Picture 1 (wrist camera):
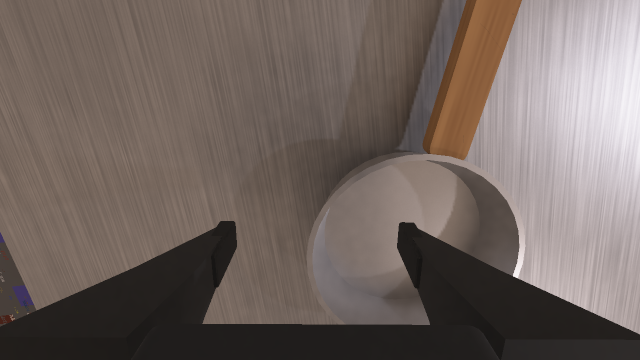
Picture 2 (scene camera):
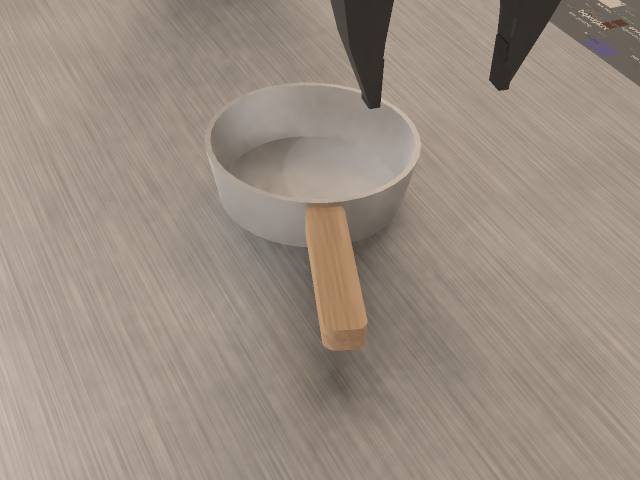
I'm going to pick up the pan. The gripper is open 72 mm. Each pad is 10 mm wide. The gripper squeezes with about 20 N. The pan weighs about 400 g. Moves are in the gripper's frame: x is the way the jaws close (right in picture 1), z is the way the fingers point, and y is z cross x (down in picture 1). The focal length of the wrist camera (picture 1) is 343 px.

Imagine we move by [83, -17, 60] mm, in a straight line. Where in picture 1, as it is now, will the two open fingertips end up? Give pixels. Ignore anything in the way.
[396, 164] and [516, 164]

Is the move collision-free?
No

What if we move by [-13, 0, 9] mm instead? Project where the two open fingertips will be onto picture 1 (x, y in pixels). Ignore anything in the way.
[214, 225] and [366, 226]

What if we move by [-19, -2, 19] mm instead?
[207, 213] and [352, 214]

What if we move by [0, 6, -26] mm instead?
[222, 280] and [411, 281]

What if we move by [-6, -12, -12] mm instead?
[213, 221] and [392, 222]
